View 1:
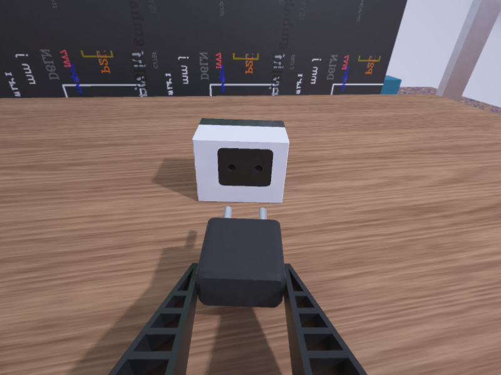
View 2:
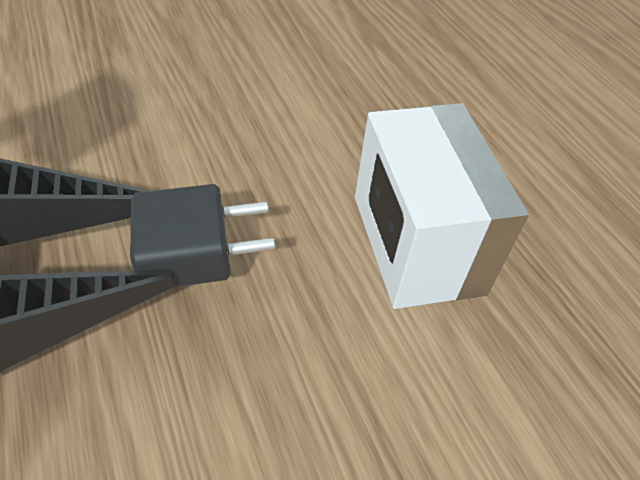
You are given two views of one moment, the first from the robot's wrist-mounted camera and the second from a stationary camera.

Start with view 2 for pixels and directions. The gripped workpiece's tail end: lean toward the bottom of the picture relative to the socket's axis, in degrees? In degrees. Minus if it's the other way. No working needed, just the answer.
0
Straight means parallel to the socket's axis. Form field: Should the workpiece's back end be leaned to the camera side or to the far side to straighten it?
The back end should be leaned 2° to the camera side.
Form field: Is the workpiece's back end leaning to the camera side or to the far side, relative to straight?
The back end leans 2° to the far side.
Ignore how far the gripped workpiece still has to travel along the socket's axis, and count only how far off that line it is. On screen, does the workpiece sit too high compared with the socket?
No
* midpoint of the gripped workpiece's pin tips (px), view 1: (245, 209)
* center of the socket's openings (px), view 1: (245, 168)
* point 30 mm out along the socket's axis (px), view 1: (244, 192)
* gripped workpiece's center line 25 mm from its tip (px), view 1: (243, 243)
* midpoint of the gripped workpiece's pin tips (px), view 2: (271, 224)
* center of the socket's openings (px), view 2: (384, 208)
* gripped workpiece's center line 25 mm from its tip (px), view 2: (206, 232)
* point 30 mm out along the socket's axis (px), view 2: (311, 217)
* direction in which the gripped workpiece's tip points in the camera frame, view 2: [0.98, -0.13, 0.13]
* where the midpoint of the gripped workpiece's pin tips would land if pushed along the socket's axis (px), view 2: (384, 211)
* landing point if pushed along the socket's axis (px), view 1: (246, 169)
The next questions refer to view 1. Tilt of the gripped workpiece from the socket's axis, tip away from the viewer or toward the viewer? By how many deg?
2 degrees toward
